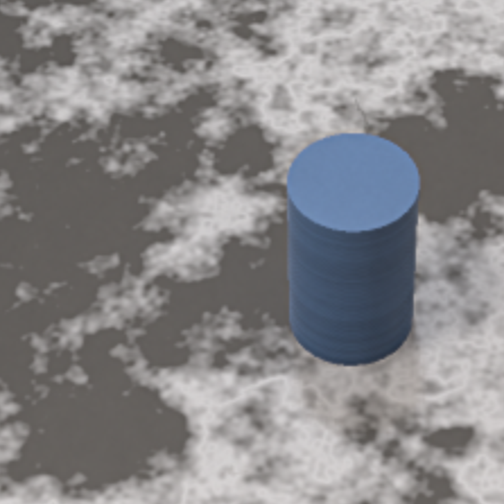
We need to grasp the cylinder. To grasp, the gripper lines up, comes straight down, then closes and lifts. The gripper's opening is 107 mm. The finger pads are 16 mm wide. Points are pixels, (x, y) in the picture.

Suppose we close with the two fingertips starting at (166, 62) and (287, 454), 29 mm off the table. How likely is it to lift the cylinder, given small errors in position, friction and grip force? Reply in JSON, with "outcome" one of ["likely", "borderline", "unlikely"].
{"outcome": "unlikely"}
